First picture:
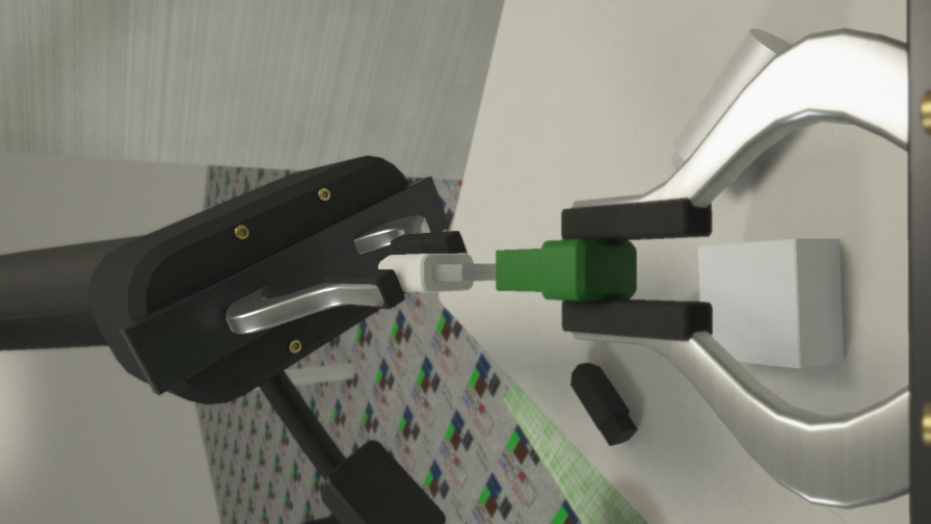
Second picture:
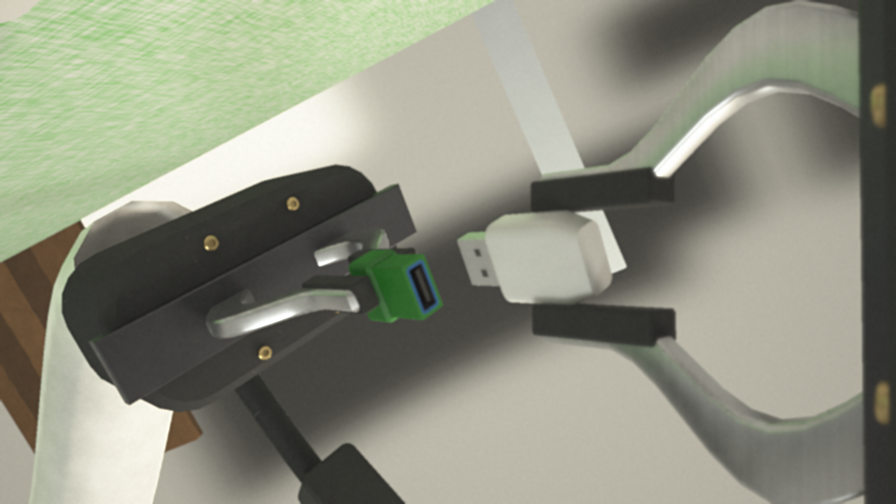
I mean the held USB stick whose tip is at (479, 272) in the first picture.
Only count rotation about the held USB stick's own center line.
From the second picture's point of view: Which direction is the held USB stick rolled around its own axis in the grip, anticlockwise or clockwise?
anticlockwise

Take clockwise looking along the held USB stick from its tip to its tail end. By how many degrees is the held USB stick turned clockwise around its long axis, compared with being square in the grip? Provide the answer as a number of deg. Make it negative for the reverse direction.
25

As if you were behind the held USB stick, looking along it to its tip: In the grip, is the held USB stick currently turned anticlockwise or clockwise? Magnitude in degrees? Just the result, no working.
anticlockwise, 25 deg

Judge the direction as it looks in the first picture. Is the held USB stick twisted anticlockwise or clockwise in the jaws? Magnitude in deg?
clockwise, 25 deg
